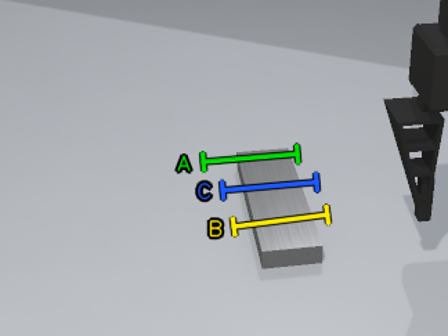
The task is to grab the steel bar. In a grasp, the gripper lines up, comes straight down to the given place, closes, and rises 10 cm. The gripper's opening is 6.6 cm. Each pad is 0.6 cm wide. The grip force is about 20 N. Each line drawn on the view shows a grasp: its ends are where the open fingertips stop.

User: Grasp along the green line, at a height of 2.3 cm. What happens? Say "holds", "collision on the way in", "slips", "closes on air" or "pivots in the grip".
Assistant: closes on air
